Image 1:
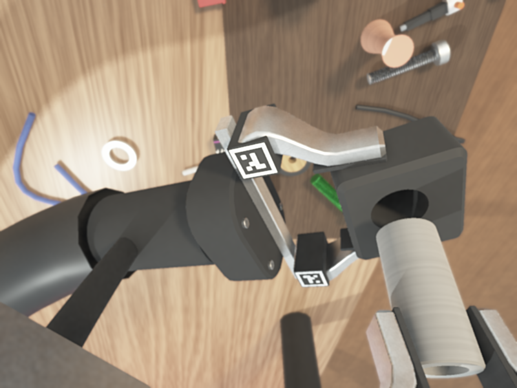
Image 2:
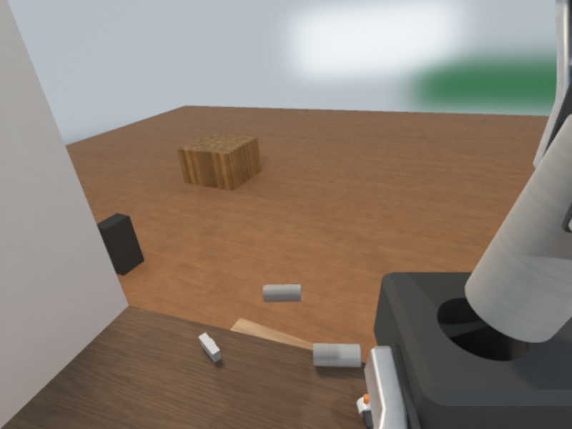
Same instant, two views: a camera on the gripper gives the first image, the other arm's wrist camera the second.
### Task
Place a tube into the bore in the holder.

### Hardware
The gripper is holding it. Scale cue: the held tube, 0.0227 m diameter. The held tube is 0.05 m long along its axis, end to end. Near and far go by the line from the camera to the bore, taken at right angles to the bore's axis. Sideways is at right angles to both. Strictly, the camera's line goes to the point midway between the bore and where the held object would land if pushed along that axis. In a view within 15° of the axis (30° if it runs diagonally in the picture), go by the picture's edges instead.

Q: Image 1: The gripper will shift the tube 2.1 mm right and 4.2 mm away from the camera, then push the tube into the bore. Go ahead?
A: No. That move goes the wrong way. Swing the tube's tail end 9 deg right and 5 deg towards the camera, pivoting on its tip. Shift the tube 2.1 mm right and 4.2 mm towards the camera. Then guide it straight in.
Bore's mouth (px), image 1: (399, 210)
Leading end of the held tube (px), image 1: (405, 234)
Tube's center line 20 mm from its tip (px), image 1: (418, 280)
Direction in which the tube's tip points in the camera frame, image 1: [0.05, -0.77, 0.64]
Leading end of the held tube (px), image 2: (508, 305)
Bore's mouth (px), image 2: (480, 326)
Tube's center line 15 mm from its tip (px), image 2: (538, 265)
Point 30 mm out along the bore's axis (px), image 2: (513, 237)
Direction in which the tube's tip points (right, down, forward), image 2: [-0.12, 0.80, 0.59]
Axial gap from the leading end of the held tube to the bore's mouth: 9.2 mm
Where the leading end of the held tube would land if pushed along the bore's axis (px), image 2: (498, 329)
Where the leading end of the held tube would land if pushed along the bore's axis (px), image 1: (397, 218)
